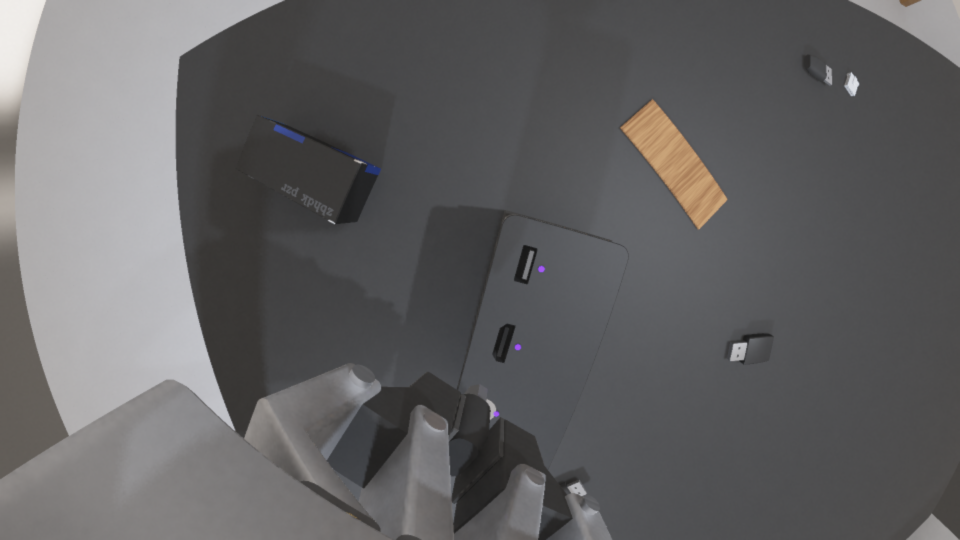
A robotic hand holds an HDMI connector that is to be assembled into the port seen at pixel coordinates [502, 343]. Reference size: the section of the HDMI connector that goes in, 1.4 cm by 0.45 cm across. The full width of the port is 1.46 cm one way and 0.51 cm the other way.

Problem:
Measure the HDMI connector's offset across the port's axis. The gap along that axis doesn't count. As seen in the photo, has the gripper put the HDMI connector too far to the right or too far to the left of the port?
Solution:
It has put it too far to the left.

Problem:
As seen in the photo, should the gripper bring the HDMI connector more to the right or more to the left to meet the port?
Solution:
It should bring it more to the right.

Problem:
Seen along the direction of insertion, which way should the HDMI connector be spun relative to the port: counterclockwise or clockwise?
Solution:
It should be spun counterclockwise.

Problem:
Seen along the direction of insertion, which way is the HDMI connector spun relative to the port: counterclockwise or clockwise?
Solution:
It's spun clockwise.

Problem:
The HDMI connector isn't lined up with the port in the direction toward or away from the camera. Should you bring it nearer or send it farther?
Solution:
Nearer
